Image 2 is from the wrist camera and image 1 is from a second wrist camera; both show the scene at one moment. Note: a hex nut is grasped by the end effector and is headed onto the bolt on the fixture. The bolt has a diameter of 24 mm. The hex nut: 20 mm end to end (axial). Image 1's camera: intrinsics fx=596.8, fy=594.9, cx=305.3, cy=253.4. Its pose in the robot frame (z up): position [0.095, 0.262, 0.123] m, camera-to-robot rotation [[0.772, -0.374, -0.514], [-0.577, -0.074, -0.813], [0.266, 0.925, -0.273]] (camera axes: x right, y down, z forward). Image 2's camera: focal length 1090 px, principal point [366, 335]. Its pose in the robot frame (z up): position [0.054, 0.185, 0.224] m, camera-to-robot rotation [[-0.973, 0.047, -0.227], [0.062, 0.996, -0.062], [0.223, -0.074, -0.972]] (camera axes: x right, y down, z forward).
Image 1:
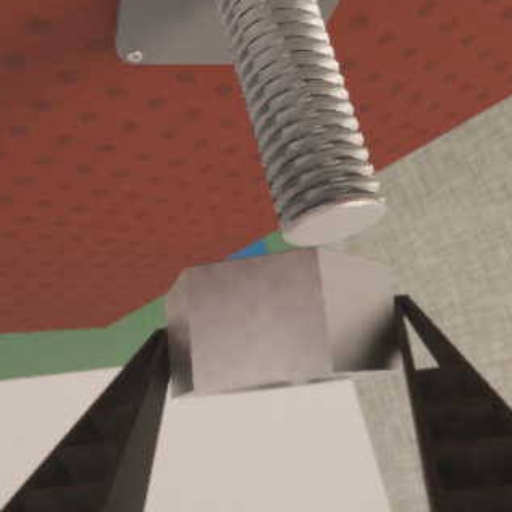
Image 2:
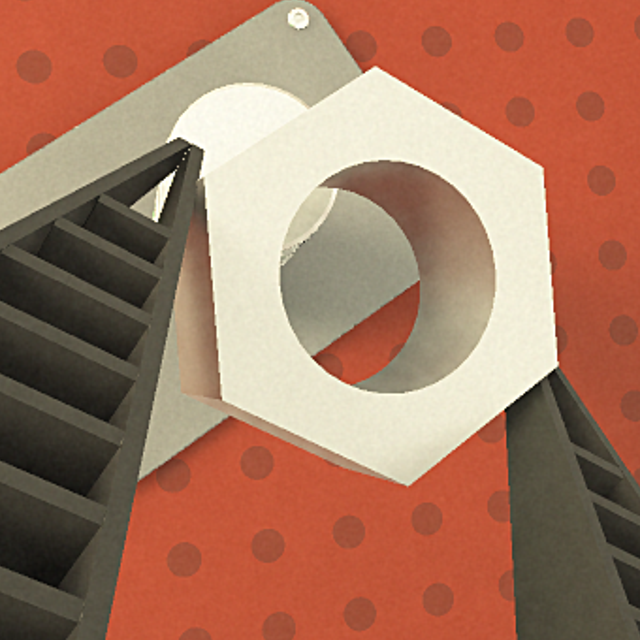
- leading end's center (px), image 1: [273, 278]
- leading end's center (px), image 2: [328, 287]
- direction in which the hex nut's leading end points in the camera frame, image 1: [-0.12, -0.96, 0.25]
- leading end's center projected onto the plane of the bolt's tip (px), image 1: [260, 230]
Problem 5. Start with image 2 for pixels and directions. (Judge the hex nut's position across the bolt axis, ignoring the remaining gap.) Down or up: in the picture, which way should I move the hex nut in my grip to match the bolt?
up
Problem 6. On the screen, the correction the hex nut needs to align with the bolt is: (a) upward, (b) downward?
(a) upward
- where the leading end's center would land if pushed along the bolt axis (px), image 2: [313, 296]
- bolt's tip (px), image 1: [335, 226]
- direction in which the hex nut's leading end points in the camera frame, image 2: [-0.36, 0.01, 0.93]
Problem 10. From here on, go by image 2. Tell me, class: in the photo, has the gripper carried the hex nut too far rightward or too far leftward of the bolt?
It has carried it too far rightward.
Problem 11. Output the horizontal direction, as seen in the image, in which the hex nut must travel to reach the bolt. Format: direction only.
left
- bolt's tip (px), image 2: [254, 167]
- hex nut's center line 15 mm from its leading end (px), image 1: [282, 355]
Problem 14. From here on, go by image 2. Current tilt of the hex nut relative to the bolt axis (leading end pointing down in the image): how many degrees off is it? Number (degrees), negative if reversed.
-3
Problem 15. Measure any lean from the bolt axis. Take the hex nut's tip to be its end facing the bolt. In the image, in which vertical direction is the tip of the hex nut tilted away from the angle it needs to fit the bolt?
Up
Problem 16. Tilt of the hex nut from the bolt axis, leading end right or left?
left
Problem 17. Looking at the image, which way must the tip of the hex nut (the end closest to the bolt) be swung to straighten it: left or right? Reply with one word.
right
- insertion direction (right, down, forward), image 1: [-0.27, -0.92, 0.27]
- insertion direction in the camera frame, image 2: [-0.22, 0.07, 0.97]
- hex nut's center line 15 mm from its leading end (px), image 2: [373, 280]
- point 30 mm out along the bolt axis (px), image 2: [289, 103]
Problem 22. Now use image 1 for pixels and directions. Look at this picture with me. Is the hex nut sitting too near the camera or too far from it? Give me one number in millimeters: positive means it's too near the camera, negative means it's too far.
+11.0 mm
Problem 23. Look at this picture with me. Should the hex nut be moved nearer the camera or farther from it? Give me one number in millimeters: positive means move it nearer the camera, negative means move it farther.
-11.0 mm
